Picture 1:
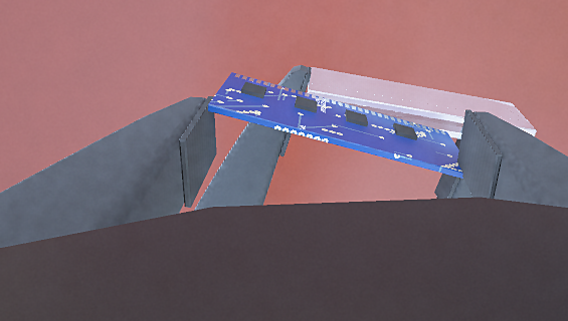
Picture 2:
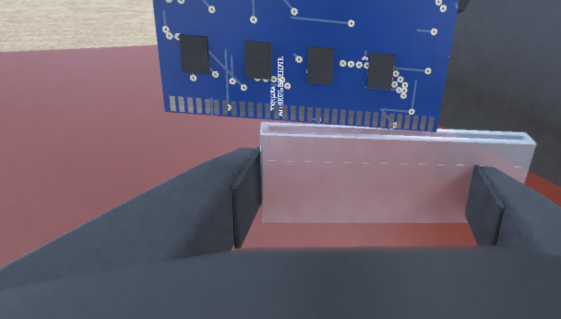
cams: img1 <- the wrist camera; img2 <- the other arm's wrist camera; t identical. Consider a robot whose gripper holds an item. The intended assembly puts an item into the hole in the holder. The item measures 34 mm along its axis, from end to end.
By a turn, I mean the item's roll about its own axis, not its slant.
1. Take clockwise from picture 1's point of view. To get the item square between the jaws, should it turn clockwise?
no
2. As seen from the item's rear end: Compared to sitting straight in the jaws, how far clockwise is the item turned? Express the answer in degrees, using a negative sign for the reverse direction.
+13
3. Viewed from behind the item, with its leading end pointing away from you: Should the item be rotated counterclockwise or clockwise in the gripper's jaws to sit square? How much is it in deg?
13 degrees counterclockwise
